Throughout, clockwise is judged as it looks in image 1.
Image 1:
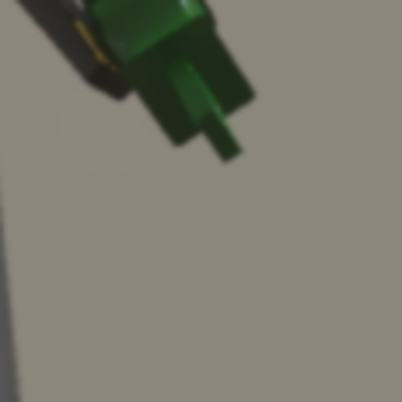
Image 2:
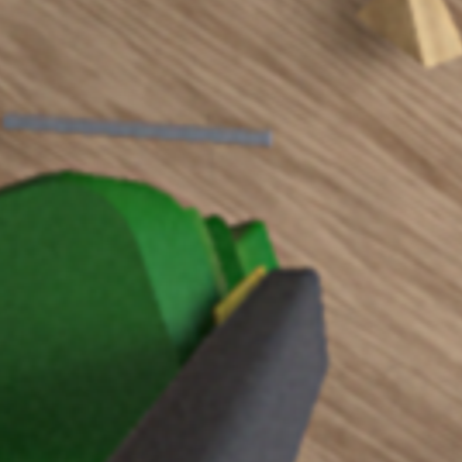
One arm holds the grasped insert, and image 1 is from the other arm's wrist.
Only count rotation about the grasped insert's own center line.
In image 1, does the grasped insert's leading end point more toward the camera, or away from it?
Toward
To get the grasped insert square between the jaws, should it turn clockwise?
No
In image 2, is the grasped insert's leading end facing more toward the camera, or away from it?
Away
